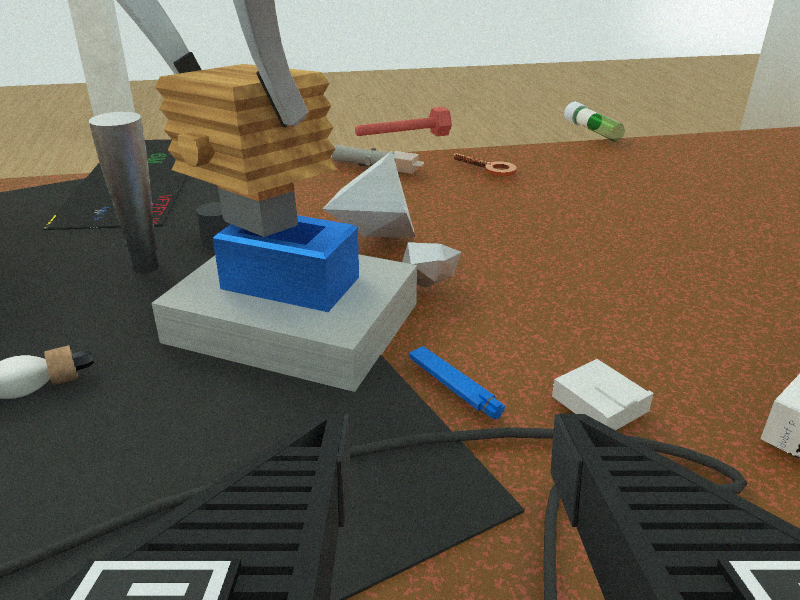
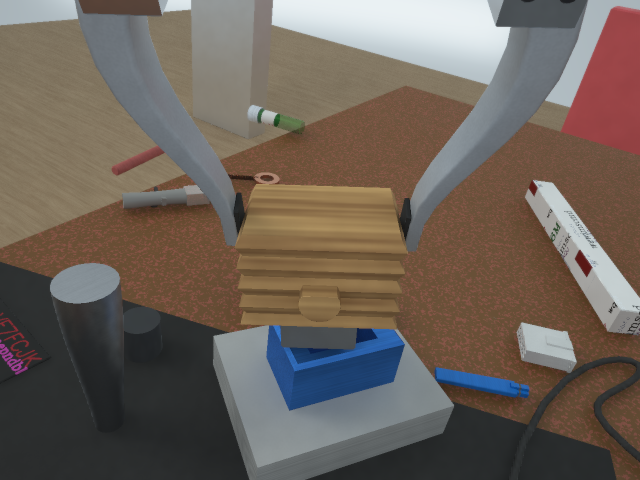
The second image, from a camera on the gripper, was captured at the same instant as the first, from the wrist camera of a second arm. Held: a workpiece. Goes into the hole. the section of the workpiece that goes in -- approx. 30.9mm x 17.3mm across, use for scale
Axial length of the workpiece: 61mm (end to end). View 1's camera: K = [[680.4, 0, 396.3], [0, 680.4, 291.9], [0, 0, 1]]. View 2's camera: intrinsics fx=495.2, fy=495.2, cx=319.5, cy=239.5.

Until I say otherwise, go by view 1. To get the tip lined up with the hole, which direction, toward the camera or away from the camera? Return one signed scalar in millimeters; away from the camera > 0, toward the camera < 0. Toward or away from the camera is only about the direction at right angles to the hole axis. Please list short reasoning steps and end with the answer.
View 1: tip at (260, 223), hole at (282, 229)
View 2: tip at (318, 334), hole at (336, 330)
Let g be the gap along the axis, d the offset away from view 1's camera, and s the offset to the right in view 1
s ≈ -8.9 mm
In view 1 it looks 3.1 mm out along the axis: 0.91 g + 0.42 d + 0.01 s = 3.1
In view 2 it looks -7.1 mm across the axis (right is positive): -0.9 d + 0.43 s = -7.1
Solving: g = 1.8 mm, d = 3.6 mm
Answer: -3.6

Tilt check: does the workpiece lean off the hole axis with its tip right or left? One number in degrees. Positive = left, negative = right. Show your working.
Tip at (260, 223)
50 mm back along its center line: (243, 104)
If it were straight, that would be at (247, 106)
The difference has a component of 4.5 px left
At about 2.6 px/mm, that's 4.5 / 2.6 = 1.7 mm
Its tail end leans asin(1.7 / 50) = 2° that way, so its tip points right
Answer: -2

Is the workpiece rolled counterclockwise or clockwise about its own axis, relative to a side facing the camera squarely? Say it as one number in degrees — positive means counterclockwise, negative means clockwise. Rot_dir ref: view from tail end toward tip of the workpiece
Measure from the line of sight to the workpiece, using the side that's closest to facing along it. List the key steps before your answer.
Across its tip, its midline runs from (244, 229) to (276, 218)
Square to the camera, that would run from (240, 226) to (279, 221)
So it's rolled about 32° counterclockwise
Answer: 32

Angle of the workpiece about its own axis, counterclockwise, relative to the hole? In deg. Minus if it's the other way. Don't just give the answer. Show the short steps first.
Across its tip, its midline runs from (244, 229) to (276, 218)
Matched to the hole, that would run from (250, 230) to (270, 217)
So it's rolled about 24° clockwise
Answer: -24

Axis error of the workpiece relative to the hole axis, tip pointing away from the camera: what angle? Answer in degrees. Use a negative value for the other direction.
-5

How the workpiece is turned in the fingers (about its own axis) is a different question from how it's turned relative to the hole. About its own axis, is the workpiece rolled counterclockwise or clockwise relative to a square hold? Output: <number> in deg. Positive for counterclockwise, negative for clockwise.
0
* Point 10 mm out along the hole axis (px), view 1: (280, 207)
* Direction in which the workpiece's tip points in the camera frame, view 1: [0.05, 0.90, 0.43]
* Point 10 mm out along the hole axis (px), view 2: (339, 314)
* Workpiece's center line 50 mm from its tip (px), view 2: (321, 236)
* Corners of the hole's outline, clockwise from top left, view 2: (294, 323), (358, 310), (378, 338), (310, 354)
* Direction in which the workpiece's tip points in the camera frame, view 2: [-0.03, 0.85, 0.53]
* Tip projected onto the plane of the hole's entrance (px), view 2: (318, 337)
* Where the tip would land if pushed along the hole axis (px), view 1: (260, 227)
